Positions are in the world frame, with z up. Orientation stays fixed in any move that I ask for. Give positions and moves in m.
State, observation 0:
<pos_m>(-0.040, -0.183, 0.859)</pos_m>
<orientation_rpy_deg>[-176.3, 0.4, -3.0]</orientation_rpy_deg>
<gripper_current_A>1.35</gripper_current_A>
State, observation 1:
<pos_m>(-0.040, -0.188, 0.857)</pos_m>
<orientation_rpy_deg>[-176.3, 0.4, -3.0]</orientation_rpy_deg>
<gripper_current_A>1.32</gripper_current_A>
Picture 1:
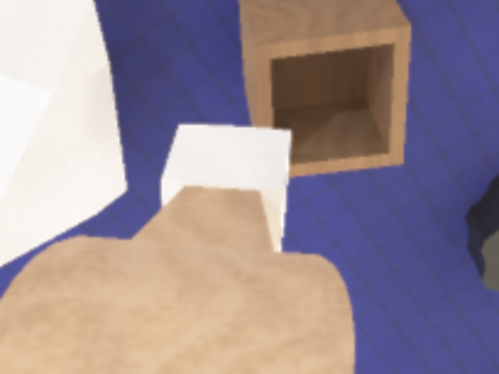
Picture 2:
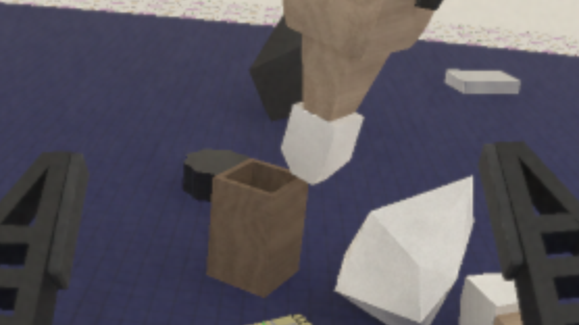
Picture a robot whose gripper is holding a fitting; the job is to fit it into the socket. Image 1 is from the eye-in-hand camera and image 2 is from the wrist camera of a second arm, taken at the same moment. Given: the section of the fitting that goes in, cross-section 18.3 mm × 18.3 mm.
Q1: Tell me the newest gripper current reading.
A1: 1.32 A
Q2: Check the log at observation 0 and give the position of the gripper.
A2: (-0.040, -0.183, 0.859)
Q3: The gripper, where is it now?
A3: (-0.040, -0.188, 0.857)
